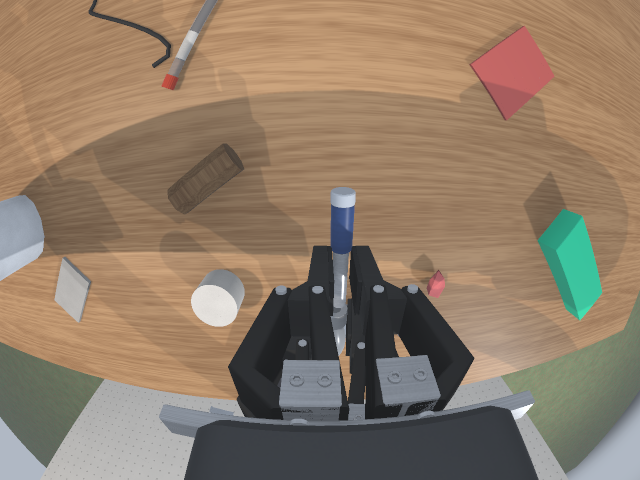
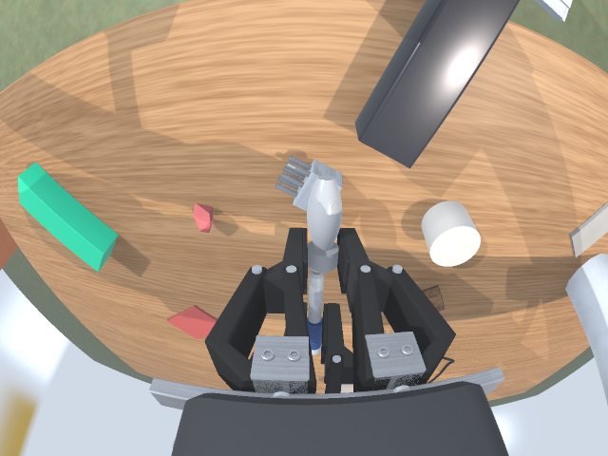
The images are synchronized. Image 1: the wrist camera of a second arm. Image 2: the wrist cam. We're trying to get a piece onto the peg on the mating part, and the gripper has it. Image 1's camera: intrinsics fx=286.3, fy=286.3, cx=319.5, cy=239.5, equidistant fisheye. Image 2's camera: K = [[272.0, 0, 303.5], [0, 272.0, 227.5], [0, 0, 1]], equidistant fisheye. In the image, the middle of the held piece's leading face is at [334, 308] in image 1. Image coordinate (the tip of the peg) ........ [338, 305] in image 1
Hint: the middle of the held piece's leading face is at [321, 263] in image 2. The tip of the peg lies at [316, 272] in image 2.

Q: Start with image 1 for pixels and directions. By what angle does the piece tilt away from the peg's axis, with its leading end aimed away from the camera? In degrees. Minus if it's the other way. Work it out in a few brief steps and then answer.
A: Leading end at [334, 308]
10 mm back along its center line: [333, 318]
If it were straight, that would be at [333, 318]
The difference has a component of 0.0 px towards the camera
At about 1.06 px/mm, that's 0.0 / 1.06 = 0.0 mm
Its tail end leans asin(0.0 / 10) = 0° that way
Final answer: 0
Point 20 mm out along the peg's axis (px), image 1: [337, 326]
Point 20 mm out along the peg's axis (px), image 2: [318, 243]
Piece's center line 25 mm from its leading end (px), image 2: [323, 226]
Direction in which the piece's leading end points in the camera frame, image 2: [-0.01, 0.88, 0.48]
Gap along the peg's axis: 4.6 mm
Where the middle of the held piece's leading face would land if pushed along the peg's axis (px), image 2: [321, 270]
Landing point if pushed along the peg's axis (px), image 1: [334, 303]
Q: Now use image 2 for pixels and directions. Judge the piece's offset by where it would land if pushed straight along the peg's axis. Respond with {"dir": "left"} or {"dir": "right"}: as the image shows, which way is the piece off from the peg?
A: {"dir": "right"}
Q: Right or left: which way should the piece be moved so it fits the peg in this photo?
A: left
